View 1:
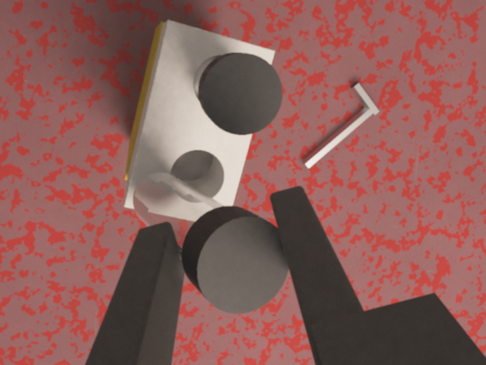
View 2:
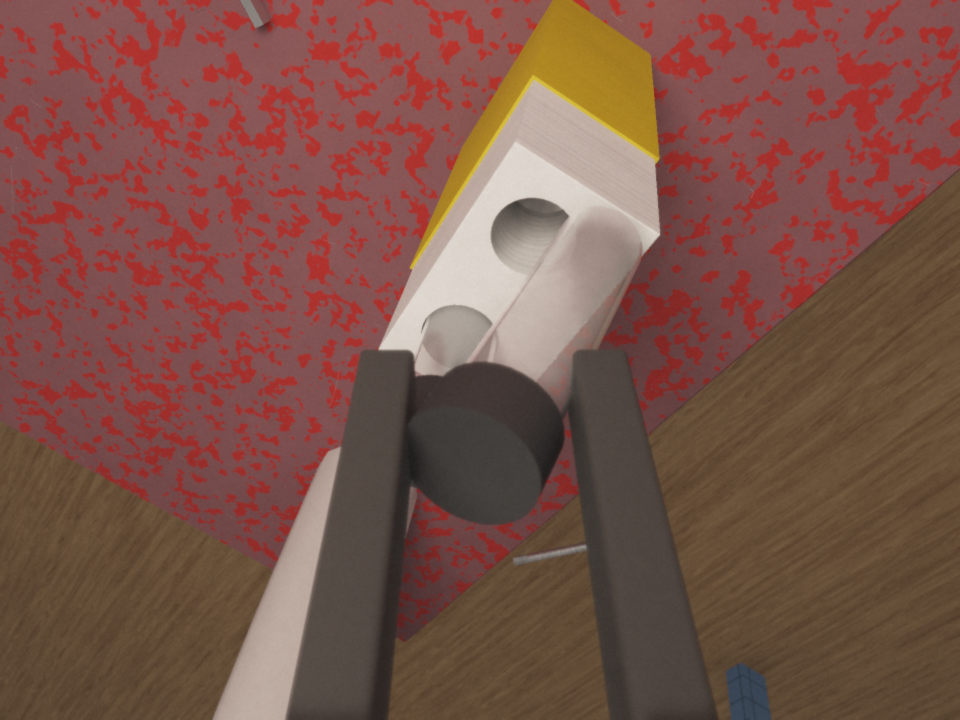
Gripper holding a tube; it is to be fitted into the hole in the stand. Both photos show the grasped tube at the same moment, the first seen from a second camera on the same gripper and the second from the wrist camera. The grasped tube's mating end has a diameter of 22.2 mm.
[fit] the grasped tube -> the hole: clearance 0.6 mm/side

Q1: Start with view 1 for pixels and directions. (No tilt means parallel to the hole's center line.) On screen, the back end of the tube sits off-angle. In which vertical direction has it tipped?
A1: Up
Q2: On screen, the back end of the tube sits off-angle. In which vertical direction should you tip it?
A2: Down
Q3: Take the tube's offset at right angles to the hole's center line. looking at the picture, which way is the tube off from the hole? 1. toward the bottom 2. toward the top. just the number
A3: 1
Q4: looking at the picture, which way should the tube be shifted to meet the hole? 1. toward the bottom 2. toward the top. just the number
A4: 2
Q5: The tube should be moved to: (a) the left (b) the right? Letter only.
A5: b
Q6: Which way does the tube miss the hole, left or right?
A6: left
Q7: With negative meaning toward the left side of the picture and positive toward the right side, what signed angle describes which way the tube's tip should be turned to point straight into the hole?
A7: +13°
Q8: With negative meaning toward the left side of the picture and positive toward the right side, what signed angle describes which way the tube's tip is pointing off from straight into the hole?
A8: -13°
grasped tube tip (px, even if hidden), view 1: (158, 198)
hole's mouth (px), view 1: (197, 176)
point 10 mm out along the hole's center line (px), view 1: (199, 182)
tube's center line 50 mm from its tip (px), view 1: (196, 227)
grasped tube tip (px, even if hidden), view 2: (600, 244)
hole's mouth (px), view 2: (533, 237)
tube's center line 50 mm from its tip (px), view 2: (541, 344)
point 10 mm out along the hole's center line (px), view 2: (529, 255)
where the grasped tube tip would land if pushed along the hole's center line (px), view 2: (601, 233)
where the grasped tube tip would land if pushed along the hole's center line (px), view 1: (158, 194)
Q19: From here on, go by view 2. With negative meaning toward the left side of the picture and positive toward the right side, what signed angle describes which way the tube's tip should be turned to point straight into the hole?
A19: -13°
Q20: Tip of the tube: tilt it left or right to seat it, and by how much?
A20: Left by 13°
